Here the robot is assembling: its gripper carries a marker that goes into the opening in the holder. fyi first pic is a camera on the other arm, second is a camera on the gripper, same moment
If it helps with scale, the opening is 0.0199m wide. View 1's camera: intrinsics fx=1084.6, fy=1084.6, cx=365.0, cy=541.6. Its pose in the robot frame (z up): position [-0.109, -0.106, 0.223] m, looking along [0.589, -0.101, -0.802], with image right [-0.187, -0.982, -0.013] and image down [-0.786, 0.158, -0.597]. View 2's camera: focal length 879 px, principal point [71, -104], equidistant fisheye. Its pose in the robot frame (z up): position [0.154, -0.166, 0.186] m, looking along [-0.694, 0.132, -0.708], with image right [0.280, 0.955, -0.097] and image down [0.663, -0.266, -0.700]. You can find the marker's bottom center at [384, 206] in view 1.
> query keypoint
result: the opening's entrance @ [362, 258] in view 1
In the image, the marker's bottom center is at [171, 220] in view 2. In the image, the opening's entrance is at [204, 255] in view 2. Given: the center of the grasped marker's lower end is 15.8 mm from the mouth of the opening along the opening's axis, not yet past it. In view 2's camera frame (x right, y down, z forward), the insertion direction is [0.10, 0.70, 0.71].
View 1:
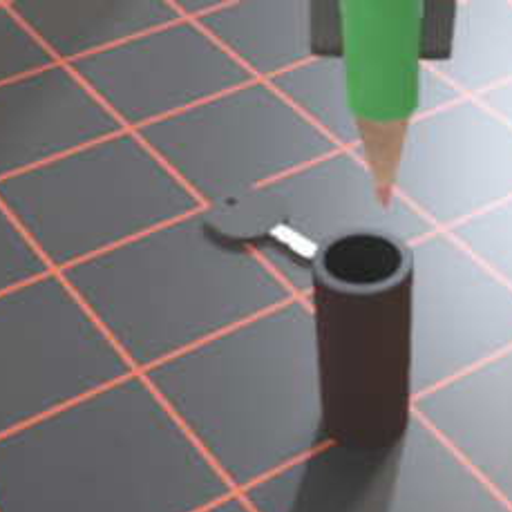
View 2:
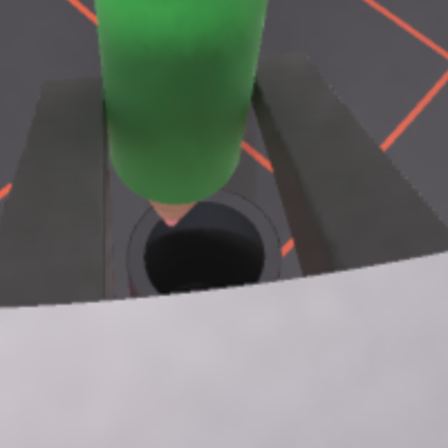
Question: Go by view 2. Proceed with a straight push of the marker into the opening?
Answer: Not yet. Tilt the marker's top 2° away from the viewer, pivoting on its bottom. Shift the marker 5.4 mm to the right. Then push it straight in.
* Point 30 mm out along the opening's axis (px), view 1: [360, 151]
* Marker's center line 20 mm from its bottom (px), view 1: [382, 127]
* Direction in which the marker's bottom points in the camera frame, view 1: [0.03, 0.63, 0.78]
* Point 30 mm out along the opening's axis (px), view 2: [211, 176]
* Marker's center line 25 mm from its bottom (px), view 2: [175, 148]
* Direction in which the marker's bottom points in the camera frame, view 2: [0.08, 0.67, 0.74]
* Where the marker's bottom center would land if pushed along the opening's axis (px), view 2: [171, 258]
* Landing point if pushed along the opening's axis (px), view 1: [384, 259]
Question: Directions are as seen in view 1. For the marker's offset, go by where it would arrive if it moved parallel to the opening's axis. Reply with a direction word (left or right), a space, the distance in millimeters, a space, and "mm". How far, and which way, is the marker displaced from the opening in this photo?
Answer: right 5.4 mm
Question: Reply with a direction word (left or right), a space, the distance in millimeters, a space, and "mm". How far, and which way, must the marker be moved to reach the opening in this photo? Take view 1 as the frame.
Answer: left 5.4 mm
